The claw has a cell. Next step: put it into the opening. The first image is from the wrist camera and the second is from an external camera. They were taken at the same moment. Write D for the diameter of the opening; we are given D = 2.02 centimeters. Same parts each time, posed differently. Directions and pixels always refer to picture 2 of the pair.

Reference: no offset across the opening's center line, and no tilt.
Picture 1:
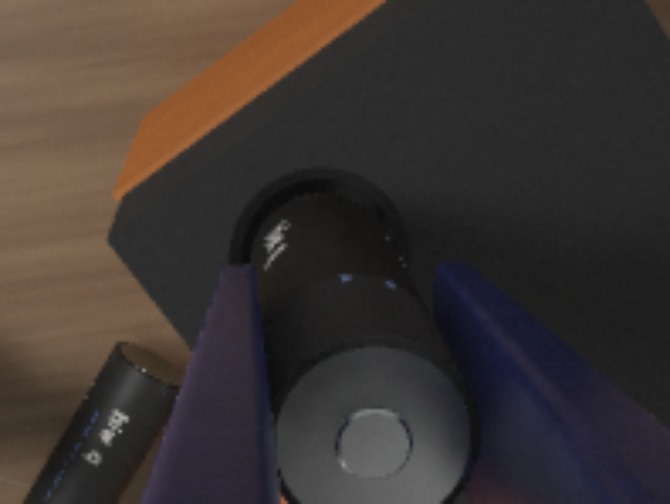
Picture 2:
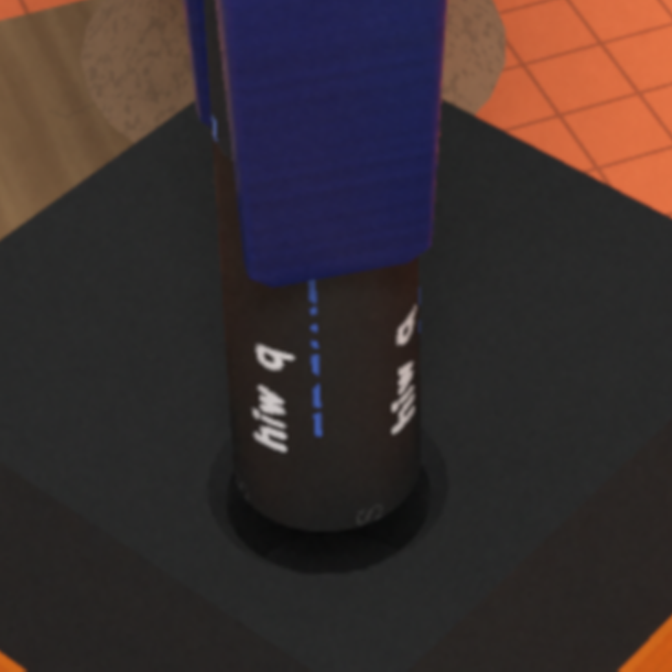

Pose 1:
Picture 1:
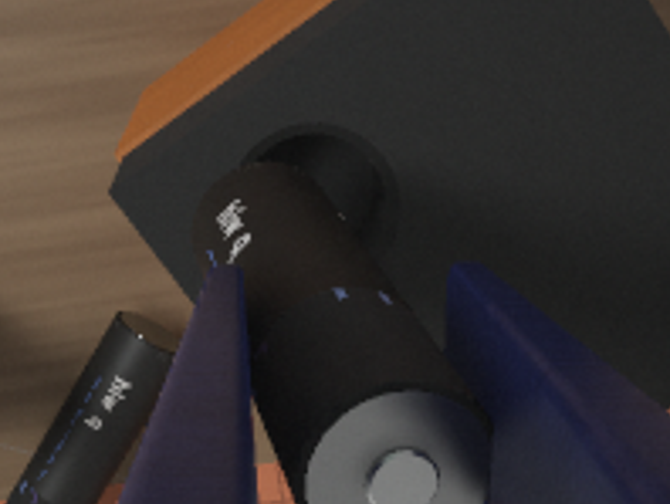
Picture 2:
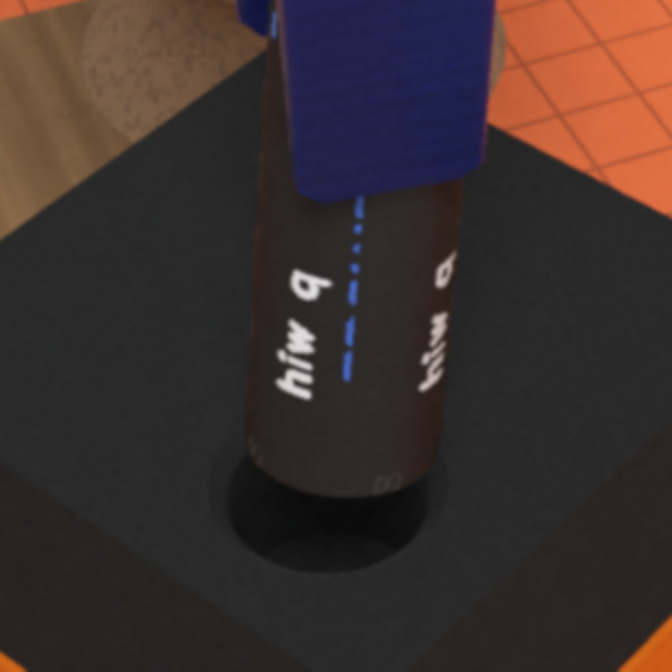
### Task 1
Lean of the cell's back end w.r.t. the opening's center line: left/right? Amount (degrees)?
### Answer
right, 5°
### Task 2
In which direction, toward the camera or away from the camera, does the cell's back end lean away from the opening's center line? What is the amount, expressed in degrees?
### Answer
away, 10°
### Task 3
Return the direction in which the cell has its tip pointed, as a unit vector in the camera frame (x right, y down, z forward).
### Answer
[-0.07, 0.91, 0.42]

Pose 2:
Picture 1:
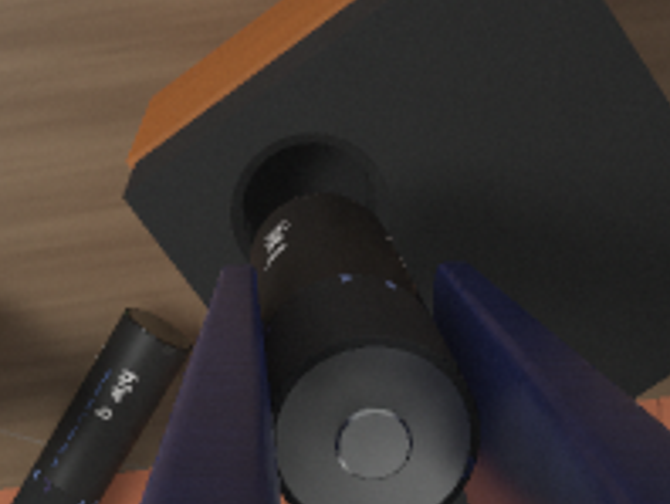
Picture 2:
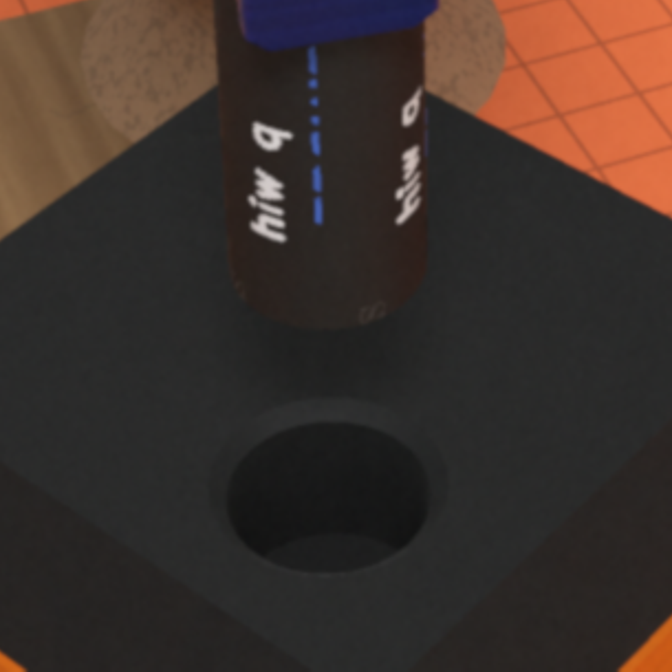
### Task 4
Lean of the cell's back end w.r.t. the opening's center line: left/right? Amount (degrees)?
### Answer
0°
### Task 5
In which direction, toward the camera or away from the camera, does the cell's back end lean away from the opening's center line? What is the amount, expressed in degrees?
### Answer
0°
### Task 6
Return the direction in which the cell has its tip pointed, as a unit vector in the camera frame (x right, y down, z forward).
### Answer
[0.01, 0.82, 0.58]
